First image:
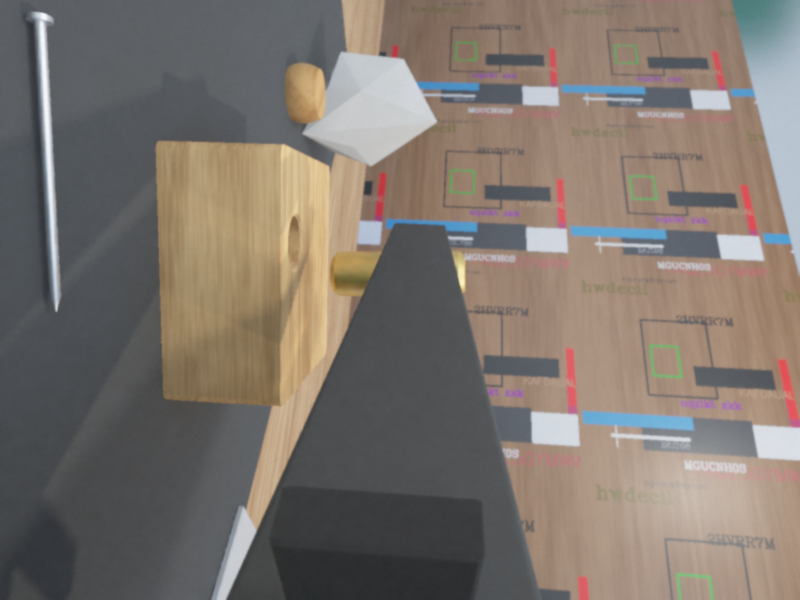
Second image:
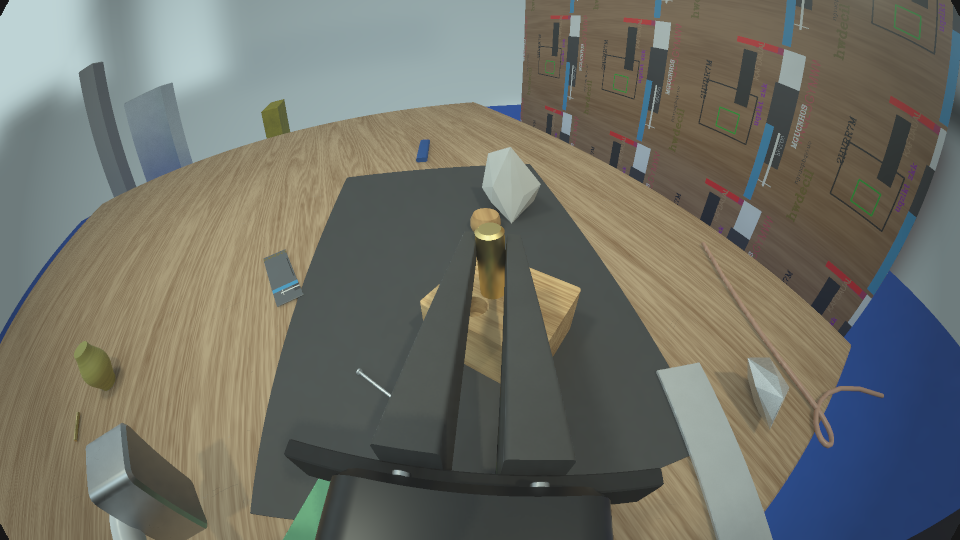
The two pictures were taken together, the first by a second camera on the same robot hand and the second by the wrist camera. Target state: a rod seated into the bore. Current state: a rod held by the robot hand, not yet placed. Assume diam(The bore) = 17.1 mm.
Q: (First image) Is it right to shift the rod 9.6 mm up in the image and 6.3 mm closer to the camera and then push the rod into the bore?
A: No. Swing the rod's tail end 3 degrees down in the image and 4 degrees farther from the camera, pivoting on its tip. Then make that move, and push it straight in.
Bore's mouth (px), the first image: (295, 242)
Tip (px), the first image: (334, 273)
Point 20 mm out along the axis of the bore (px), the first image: (357, 245)
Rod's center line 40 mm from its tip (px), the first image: (455, 273)
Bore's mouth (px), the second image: (473, 305)
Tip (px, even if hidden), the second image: (493, 292)
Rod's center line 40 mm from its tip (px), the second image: (489, 233)
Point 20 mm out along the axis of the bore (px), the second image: (473, 279)
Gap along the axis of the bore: 11.7 mm
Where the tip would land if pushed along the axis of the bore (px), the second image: (492, 306)
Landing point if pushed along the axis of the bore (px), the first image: (300, 272)
